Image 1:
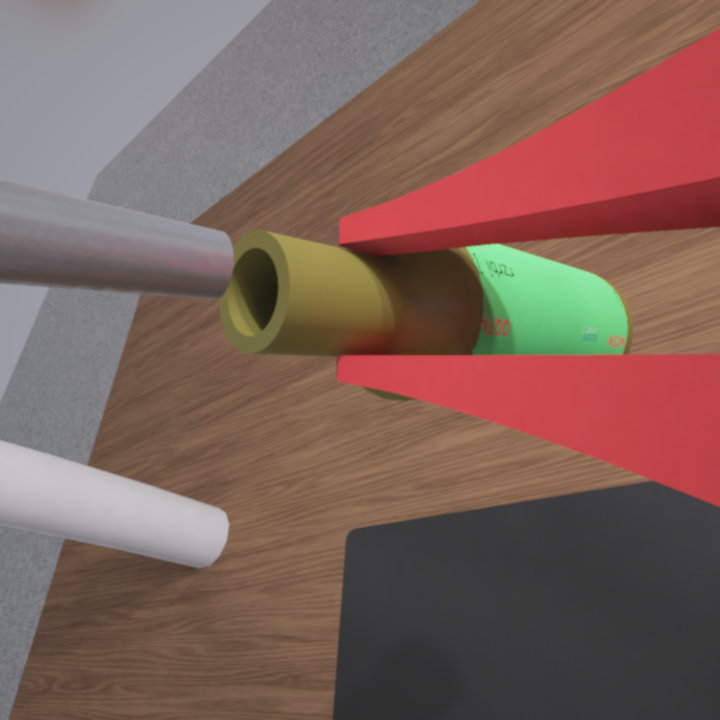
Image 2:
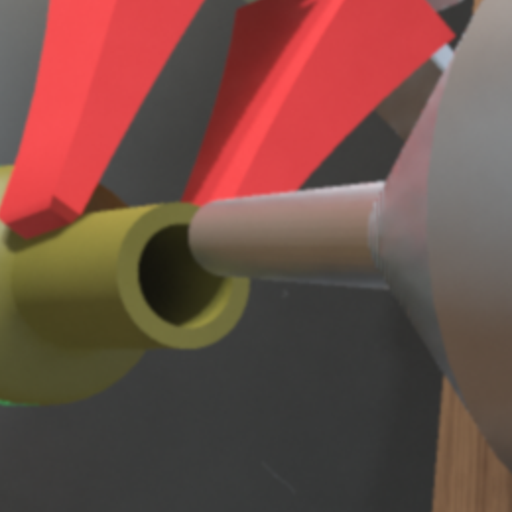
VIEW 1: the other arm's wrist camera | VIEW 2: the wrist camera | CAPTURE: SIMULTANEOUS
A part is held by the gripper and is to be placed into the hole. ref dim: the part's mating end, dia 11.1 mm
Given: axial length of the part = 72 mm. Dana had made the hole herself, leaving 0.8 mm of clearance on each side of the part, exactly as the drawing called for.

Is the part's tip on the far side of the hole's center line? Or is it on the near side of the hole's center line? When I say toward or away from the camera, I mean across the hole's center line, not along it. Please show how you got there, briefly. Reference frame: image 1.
Image 1: tip at (217, 265), hole at (251, 292)
Image 2: tip at (223, 238), hole at (186, 275)
Let g be the gap along the axis, d the offset away from image 1's camera, and s the offset downward in image 1
s ≈ -2.9 mm
In image 1 it looks 4.8 mm out along the axis: 0.83 g + 0.56 d + 0.01 s = 4.8
In image 2 it looks 4.5 mm out along the axis: 0.55 g - 0.63 d + 0.55 s = 4.5
Solving: g = 7.8 mm, d = -2.9 mm
Final answer: near side
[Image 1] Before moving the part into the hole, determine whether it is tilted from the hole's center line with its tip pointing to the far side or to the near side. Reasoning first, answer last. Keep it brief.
Tip at (217, 265)
20 mm back along its center line: (46, 239)
If it were straight, that would be at (49, 239)
The difference has a component of 4.1 px to the far side
At about 2.89 px/mm, that's 4.1 / 2.89 = 1.4 mm
Its tail end leans asin(1.4 / 20) = 4° that way, so its tip points to the near side
Final answer: near side
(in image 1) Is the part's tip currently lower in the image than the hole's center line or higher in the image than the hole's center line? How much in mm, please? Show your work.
Tip at (217, 265), hole at (251, 292)
Gap along the axis ≈ 7.7 mm
Pushed straight in, it lands at (265, 273)
Its miss has a component of 20.6 px toward the top of the picture
Scale that way ≈ 7.1 px/mm
Offset = 20.6 / 7.1 = 2.9 mm
Final answer: higher, 2.9 mm
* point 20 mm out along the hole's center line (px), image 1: (110, 274)
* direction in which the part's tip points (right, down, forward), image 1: [0.76, 0.03, 0.65]
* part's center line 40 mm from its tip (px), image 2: (463, 234)
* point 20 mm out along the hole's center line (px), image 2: (294, 268)
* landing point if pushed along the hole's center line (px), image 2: (184, 242)
